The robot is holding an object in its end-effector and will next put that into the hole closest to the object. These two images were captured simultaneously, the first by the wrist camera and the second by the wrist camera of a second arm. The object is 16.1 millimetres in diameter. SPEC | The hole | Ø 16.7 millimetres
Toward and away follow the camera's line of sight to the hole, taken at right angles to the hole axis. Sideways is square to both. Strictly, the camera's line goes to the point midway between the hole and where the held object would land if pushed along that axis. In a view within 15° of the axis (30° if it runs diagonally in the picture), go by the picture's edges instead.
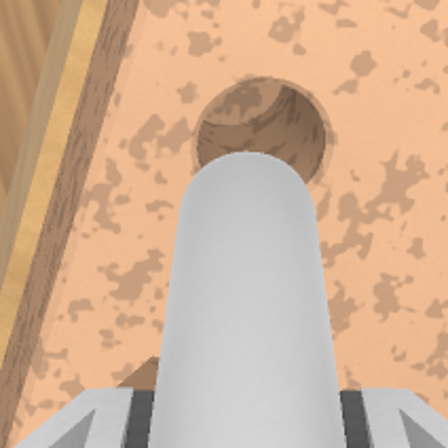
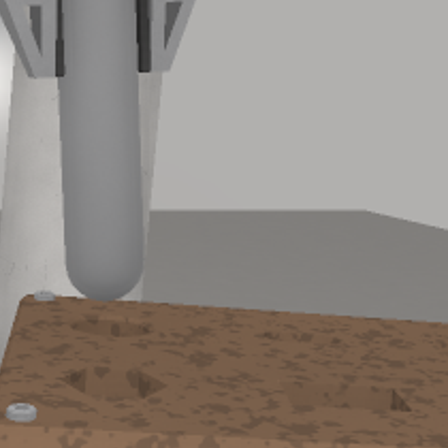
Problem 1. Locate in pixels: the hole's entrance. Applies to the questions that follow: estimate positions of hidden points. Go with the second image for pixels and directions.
[110, 325]
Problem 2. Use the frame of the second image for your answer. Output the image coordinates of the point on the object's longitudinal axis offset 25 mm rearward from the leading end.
[101, 179]
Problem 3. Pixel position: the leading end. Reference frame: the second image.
[106, 299]
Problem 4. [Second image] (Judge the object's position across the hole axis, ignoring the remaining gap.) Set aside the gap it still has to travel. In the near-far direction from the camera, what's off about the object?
It's too near the camera.
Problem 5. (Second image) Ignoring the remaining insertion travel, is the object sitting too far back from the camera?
No.
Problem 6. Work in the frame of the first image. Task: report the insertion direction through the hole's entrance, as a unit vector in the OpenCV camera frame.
[-0.14, -0.42, 0.89]
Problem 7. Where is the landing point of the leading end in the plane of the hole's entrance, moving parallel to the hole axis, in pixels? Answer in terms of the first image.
[240, 175]
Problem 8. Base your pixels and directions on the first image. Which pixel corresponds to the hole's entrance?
[262, 147]
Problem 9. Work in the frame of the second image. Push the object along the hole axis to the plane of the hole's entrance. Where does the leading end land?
[103, 330]
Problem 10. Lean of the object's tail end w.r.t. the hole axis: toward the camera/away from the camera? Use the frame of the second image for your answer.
Toward
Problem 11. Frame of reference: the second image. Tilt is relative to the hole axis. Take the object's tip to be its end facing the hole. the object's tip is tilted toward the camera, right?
no
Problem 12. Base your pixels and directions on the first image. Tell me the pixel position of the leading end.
[247, 194]
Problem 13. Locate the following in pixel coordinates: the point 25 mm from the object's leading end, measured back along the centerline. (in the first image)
[247, 285]
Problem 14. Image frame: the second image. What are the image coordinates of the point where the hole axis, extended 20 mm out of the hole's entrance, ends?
[120, 230]
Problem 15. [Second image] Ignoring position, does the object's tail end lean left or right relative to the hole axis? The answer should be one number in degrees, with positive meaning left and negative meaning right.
8
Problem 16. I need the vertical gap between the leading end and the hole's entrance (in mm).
6.4
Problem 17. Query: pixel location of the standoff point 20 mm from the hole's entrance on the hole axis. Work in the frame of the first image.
[289, 209]
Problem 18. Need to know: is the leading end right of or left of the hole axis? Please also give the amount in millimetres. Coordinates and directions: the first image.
4.0 mm left
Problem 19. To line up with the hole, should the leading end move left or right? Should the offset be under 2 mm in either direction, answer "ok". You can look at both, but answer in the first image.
Right
